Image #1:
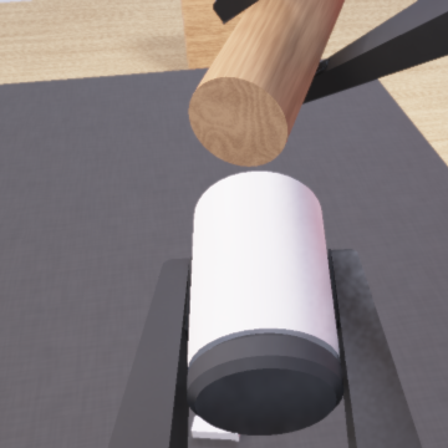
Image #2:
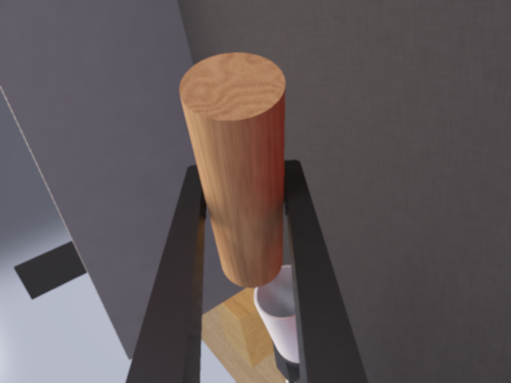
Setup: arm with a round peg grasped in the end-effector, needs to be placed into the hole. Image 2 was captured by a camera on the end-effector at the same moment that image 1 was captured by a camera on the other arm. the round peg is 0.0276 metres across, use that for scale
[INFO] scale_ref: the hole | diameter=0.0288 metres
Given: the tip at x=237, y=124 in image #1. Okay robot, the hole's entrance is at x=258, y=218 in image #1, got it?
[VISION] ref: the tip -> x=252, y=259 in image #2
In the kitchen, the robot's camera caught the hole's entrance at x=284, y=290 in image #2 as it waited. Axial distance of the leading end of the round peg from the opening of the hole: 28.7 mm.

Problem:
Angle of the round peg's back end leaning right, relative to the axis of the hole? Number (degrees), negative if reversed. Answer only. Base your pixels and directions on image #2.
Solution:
9
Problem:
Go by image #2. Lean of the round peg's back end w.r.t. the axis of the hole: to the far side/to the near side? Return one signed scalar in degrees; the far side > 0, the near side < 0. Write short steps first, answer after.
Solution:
Tip at x=252, y=259
50 mm back along its center line: x=244, y=192
If it were straight, that would be at x=214, y=176
The difference has a component of 21.5 px to the near side
At about 1.68 px/mm, that's 21.5 / 1.68 = 12.8 mm
Its back end leans asin(12.8 / 50) = 15° that way, so its tip points to the far side
Final answer: -15
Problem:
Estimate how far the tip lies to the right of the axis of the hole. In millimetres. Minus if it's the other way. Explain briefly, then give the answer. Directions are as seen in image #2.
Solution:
Tip at x=252, y=259, hole at x=284, y=290
Gap along the axis ≈ 28.7 mm
Pushed straight in, it lands at x=268, y=294
Its miss has a component of 16.5 px left
Scale that way ≈ 2.04 px/mm
Offset = 16.5 / 2.04 = 8.1 mm
Final answer: -8.1
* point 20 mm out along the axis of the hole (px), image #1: x=256, y=165
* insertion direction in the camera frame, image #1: [0.07, 0.79, -0.61]
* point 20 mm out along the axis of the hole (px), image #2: x=274, y=266
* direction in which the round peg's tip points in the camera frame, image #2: [0.05, 0.61, 0.79]
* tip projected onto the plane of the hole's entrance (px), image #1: x=238, y=199
